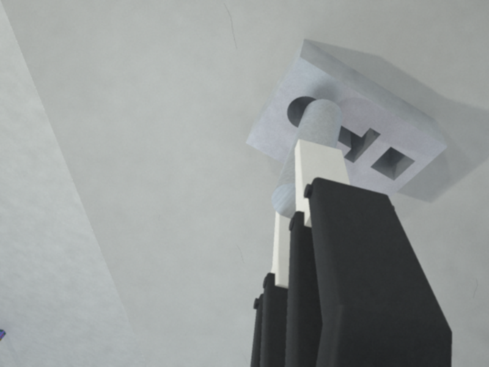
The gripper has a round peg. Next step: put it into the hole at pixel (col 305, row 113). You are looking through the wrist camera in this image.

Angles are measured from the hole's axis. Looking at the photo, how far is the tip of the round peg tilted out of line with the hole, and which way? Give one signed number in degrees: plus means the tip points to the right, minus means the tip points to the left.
6.1°
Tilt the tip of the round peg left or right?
Left
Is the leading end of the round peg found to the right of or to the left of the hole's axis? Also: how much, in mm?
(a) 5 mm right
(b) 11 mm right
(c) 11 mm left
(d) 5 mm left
b
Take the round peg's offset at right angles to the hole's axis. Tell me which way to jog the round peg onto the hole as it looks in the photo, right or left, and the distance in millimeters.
Left, 11 millimeters
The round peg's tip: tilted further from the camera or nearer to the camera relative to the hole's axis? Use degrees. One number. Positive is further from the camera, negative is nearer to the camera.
-2.0
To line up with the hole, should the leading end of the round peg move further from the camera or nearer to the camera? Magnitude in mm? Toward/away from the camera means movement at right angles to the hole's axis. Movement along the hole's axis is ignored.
5 mm further
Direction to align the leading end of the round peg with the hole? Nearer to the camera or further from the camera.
Further
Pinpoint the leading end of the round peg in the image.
[322, 116]
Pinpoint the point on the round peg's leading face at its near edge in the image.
[325, 99]
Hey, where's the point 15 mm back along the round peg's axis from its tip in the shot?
[318, 129]
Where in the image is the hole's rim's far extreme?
[303, 129]
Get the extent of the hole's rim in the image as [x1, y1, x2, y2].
[287, 96, 323, 129]
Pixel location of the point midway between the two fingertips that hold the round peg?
[307, 174]
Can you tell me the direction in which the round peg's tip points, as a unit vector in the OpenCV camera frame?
[0.30, -0.62, 0.72]
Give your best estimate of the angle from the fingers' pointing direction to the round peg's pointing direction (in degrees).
12.1
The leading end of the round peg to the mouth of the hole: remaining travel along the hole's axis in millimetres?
13 mm
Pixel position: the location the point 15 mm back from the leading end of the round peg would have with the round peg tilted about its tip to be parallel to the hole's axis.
[321, 129]
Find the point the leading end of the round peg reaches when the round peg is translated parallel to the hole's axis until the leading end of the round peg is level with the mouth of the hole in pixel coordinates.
[323, 107]
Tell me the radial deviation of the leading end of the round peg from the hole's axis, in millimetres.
12
